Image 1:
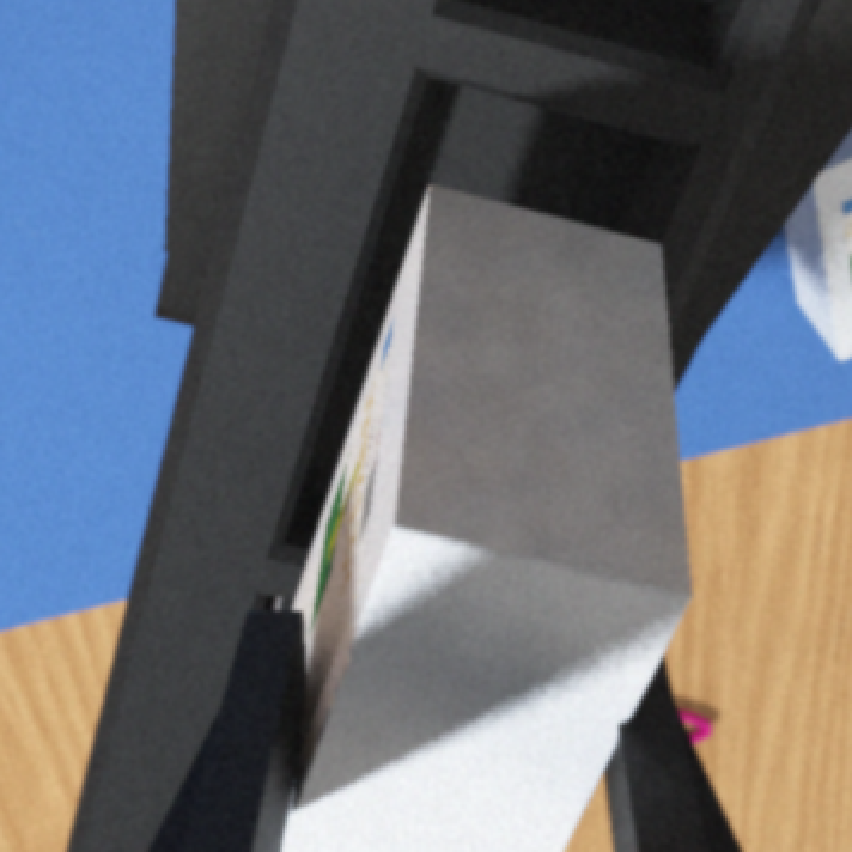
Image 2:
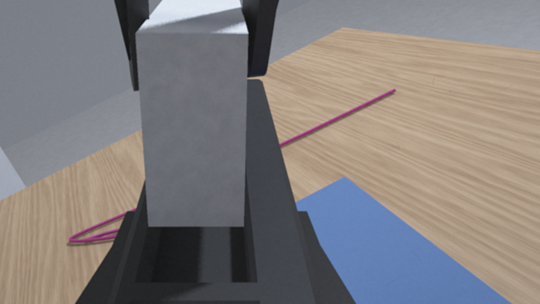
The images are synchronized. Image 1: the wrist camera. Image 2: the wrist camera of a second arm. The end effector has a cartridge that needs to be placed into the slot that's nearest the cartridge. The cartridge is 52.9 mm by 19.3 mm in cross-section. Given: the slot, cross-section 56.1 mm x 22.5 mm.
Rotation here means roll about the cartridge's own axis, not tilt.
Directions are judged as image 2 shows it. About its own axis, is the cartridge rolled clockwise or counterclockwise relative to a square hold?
Clockwise
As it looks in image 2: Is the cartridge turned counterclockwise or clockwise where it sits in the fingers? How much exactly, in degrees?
16 degrees clockwise
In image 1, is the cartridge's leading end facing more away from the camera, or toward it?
Away
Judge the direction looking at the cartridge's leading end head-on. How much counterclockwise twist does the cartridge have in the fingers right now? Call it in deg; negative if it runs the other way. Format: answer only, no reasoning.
16
